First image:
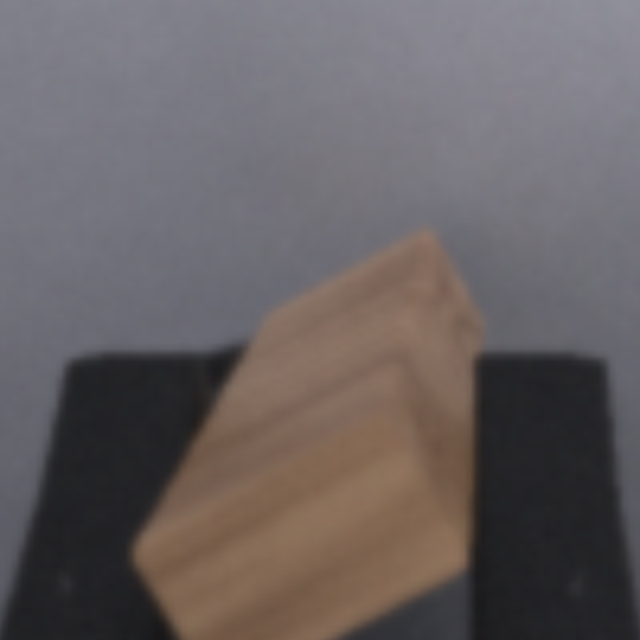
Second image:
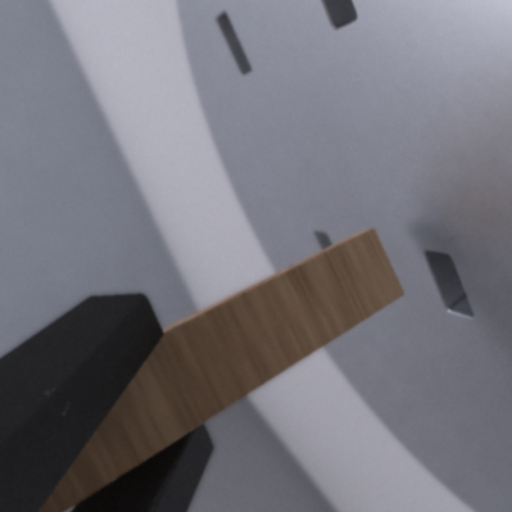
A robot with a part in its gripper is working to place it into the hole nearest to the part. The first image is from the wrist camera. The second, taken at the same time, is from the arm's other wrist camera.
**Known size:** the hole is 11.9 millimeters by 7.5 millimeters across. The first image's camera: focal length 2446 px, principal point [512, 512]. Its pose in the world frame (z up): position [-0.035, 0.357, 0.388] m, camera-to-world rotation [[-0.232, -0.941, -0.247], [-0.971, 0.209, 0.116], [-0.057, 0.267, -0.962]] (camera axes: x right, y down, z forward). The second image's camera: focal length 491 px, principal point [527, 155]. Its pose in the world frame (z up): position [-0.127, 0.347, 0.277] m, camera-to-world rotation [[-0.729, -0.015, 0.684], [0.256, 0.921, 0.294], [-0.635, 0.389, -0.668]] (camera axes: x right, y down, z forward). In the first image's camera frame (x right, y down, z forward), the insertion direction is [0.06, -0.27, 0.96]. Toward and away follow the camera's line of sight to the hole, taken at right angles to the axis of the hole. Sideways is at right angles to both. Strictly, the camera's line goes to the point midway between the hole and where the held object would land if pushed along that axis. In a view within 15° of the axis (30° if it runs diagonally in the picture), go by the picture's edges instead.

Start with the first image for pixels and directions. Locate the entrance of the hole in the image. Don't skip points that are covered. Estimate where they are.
[284, 395]

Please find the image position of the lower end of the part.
[374, 321]

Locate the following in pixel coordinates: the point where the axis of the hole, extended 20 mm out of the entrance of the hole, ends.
[230, 476]

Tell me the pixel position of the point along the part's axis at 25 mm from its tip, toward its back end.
[346, 410]

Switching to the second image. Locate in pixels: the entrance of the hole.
[448, 284]

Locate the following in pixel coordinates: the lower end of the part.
[380, 263]

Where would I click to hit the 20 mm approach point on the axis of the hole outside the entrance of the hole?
[340, 367]

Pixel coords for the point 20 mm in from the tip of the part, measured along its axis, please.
[246, 338]

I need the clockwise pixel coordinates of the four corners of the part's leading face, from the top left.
[356, 232], [374, 227], [405, 295], [385, 296]

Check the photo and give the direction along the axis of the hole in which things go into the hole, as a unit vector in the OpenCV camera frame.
[0.63, -0.39, 0.67]

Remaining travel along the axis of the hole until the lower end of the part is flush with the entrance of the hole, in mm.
7.4 mm

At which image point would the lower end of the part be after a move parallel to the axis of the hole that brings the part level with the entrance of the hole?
[417, 239]

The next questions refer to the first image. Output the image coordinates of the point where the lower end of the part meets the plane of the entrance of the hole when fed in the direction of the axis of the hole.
[387, 298]

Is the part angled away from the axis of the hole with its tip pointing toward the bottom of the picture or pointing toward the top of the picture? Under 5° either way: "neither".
neither

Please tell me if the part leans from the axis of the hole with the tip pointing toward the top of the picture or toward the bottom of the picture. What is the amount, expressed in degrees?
1° down

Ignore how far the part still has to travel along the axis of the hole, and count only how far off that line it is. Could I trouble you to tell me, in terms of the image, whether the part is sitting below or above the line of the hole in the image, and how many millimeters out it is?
Above, 6.2 mm

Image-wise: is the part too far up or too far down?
Too far up

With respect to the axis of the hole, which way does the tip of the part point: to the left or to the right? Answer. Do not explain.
Left

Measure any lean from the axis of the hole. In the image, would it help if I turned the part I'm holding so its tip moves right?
Yes

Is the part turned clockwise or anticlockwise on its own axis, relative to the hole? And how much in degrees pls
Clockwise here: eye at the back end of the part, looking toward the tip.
12° anticlockwise

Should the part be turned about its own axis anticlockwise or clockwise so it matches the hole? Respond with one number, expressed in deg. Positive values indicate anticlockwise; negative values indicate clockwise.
-12

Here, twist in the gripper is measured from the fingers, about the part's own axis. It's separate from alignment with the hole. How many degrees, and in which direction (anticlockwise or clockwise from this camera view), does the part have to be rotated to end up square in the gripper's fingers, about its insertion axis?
29°, clockwise

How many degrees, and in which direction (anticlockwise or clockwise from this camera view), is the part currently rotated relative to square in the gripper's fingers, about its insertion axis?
29°, anticlockwise

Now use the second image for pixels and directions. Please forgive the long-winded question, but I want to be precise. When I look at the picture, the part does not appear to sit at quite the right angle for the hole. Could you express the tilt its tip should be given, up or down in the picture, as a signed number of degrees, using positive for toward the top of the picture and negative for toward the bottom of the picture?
+3°
